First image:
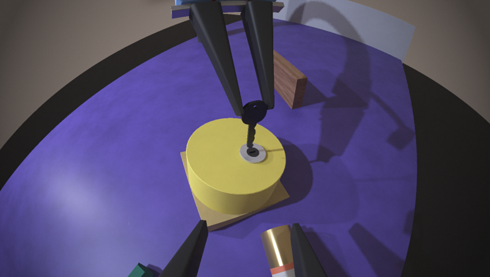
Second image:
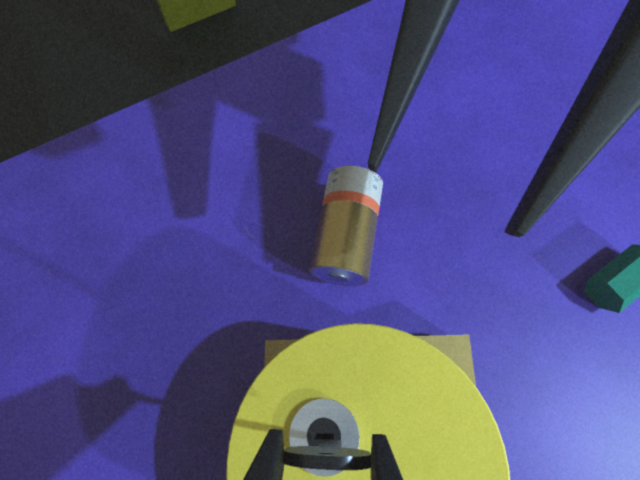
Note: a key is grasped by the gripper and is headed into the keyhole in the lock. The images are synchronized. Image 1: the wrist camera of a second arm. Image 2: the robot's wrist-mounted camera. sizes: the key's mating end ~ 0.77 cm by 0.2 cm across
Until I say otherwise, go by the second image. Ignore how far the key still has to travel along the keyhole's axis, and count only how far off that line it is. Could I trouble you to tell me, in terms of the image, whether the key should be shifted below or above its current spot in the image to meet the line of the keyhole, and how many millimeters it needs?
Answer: Above, 1.5 mm
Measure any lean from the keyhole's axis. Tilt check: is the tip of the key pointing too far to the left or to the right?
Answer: left
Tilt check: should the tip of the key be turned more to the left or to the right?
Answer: right
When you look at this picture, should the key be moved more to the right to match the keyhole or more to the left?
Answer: left
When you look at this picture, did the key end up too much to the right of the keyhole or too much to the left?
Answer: right
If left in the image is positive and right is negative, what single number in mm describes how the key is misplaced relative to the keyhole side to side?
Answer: -4.0 mm
